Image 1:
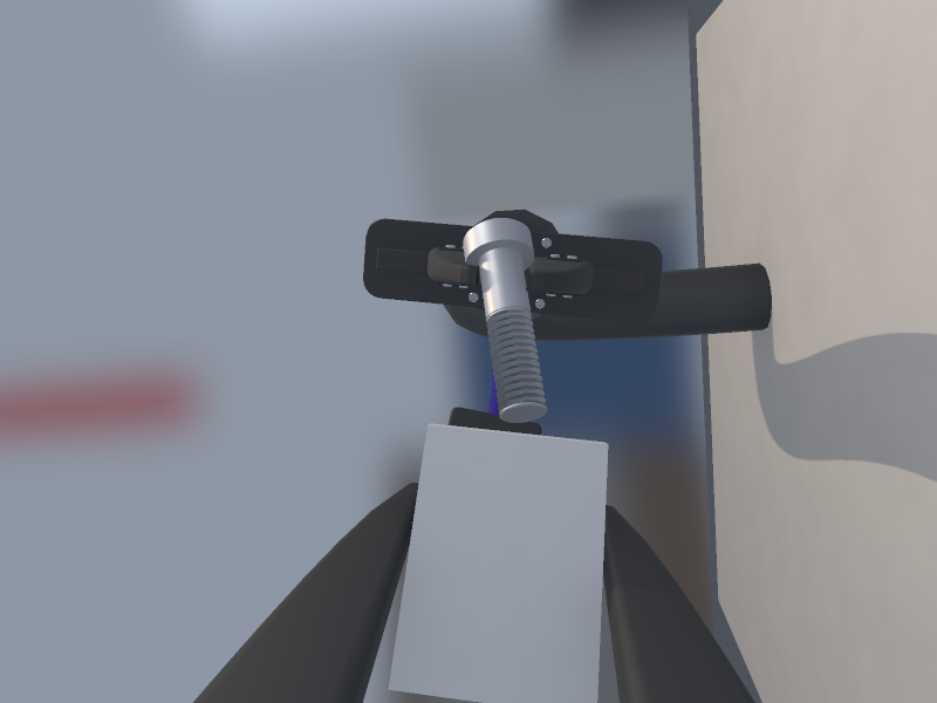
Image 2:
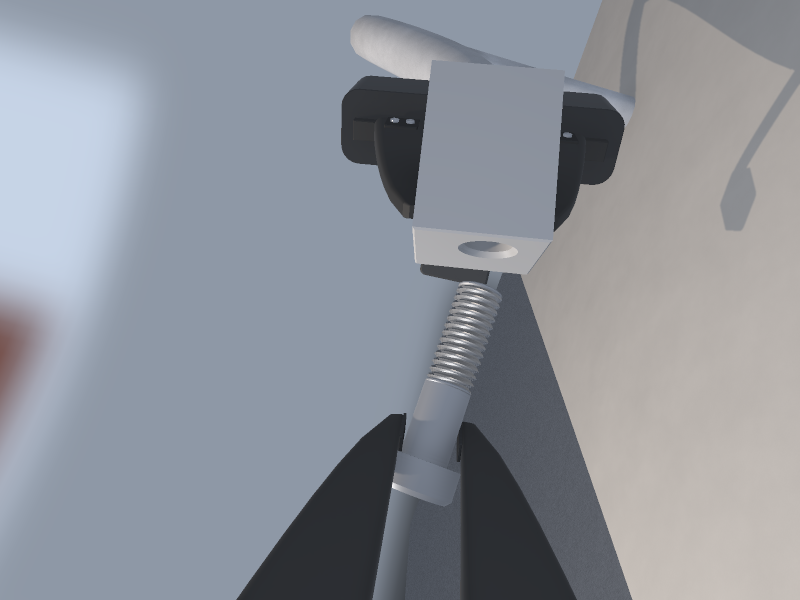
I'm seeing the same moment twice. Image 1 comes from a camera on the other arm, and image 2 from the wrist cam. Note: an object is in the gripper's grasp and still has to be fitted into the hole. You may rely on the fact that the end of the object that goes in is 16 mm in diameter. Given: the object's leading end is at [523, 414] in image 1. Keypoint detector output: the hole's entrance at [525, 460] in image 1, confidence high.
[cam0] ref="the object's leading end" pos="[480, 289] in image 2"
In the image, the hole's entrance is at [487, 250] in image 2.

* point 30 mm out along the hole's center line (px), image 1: [533, 366]
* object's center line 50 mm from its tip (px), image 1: [503, 282]
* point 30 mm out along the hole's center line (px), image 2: [480, 332]
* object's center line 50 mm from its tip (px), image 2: [433, 431]
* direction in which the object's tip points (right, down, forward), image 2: [0.34, -0.91, 0.24]
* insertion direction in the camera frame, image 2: [0.12, -0.98, 0.18]
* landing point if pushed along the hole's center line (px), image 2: [485, 243]
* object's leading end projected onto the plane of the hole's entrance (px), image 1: [518, 465]
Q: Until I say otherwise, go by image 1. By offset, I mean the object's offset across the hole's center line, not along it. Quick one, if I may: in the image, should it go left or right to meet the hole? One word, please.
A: right
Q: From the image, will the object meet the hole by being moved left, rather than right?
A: No
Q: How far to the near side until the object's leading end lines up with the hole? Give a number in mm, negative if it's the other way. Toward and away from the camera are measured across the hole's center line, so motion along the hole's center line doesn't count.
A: 7.7
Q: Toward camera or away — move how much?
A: 7.7 mm toward the camera.
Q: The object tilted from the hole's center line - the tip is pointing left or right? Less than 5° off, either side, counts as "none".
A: right
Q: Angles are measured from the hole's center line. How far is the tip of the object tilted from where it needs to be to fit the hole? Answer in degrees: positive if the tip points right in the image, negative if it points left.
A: +13.1°
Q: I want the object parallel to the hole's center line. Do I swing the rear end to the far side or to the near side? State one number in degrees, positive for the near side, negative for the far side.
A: 4.1
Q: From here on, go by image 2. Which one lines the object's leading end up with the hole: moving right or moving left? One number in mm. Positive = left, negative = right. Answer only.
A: -1.1
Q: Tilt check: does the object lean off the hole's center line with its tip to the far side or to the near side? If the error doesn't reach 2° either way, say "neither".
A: far side
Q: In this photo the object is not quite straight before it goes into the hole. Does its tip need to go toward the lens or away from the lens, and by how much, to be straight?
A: Toward the lens, 5.4°
